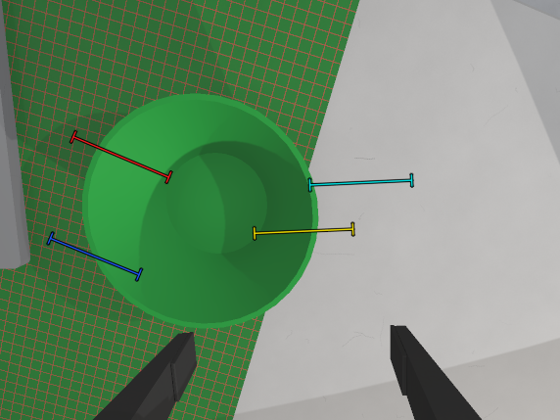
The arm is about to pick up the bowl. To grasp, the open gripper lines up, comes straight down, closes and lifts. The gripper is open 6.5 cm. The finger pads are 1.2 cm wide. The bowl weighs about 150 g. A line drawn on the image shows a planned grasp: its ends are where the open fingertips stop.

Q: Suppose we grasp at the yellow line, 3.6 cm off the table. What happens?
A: It swings in the fingers, since they grip too far from its center of mass.
